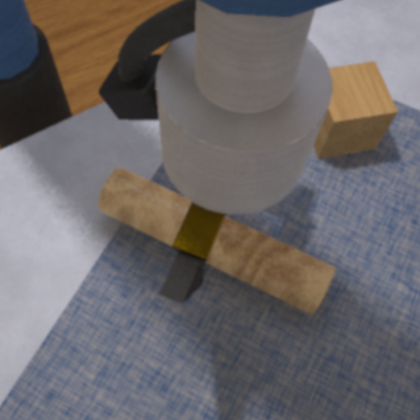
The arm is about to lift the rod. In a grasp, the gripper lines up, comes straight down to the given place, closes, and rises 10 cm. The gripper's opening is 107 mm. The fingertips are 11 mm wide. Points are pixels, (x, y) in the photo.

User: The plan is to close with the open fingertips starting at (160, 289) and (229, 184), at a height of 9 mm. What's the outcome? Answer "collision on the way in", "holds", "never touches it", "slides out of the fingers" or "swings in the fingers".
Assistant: holds
